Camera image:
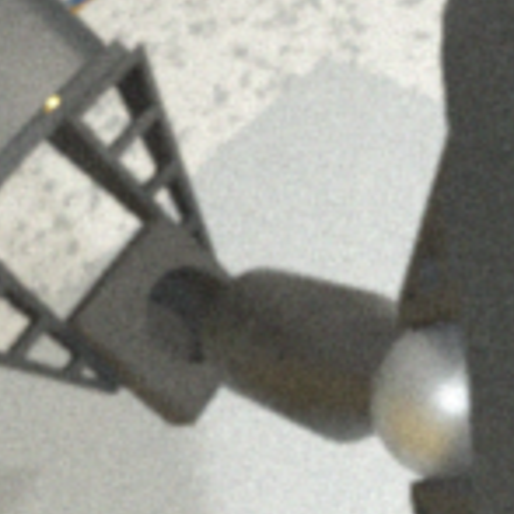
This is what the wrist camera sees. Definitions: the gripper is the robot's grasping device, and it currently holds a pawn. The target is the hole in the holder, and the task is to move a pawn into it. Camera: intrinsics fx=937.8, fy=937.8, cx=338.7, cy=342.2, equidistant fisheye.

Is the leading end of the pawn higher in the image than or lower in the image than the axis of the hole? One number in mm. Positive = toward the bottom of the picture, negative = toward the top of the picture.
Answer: +8.2
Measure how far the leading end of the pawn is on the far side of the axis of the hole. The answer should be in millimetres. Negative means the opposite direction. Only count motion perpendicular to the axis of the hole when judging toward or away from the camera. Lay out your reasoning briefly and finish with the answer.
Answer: Leading end at (261, 332), hole at (191, 314)
Gap along the axis ≈ 67.3 mm
Pushed straight in, it lands at (149, 359)
Its miss has a component of 53.0 px nearer to the camera
Scale that way ≈ 3.57 px/mm
Offset = 53.0 / 3.57 = 14.8 mm
=> -14.8
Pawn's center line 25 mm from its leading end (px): (331, 358)
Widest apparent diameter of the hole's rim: 98 px
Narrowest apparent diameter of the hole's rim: 90 px
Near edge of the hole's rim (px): (146, 327)
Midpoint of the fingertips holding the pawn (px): (417, 404)
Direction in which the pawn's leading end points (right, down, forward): [-0.55, -0.19, 0.82]
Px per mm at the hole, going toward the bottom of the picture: 3.8
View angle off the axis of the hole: 22 degrees
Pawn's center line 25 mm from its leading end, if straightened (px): (324, 317)
